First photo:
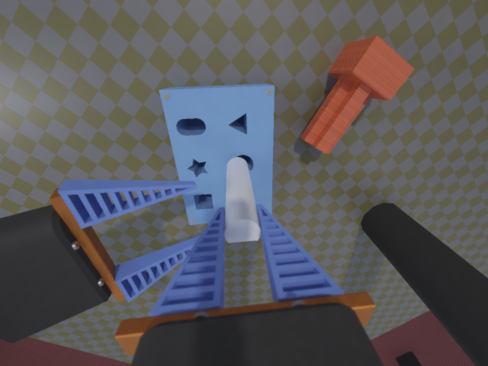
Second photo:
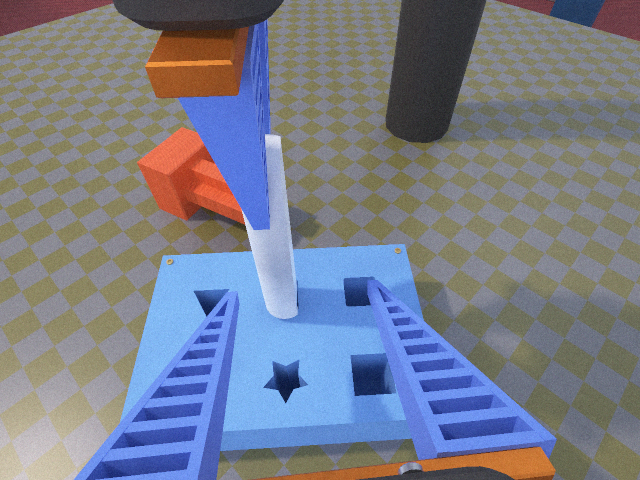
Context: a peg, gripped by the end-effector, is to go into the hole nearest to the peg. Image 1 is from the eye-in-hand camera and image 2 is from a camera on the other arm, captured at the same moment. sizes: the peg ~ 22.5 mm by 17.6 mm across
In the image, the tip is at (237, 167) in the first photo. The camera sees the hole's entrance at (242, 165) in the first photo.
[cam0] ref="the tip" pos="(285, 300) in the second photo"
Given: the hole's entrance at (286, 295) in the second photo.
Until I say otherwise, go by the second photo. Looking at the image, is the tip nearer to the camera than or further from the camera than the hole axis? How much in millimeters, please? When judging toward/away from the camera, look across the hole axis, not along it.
6 mm nearer
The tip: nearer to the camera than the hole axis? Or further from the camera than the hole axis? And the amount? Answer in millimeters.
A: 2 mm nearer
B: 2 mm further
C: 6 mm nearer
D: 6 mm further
C
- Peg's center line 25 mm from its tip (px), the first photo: (238, 177)
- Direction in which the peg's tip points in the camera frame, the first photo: [-0.09, -0.47, 0.88]
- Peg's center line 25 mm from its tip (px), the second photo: (281, 275)
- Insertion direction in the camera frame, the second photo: [0.00, 0.63, 0.78]
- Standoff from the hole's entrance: 4 mm
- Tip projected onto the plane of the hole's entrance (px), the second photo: (286, 304)
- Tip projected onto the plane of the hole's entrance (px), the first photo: (237, 165)
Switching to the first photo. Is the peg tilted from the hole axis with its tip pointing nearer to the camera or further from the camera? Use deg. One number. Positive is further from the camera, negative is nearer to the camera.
0
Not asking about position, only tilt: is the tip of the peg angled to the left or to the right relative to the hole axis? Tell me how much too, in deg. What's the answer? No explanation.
0°
